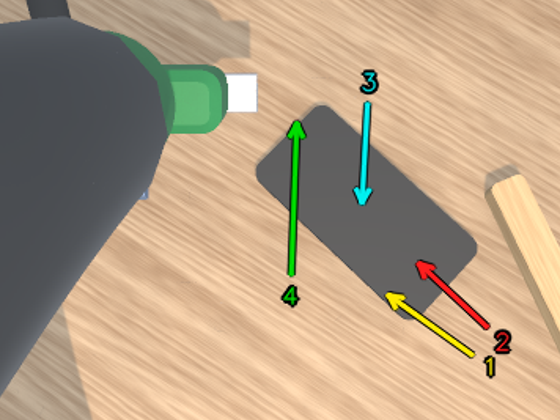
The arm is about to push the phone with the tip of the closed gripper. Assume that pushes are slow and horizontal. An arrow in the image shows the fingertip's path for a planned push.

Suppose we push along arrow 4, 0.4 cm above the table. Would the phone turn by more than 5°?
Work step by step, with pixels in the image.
The push goes from [291, 274] to [296, 123].
In the image, it goes mostly up.
The center of mass is at [364, 210].
The push's line passes left of the center of mass.
Pushing up, left of the center of mass, turns it clockwise.
Answer: Yes
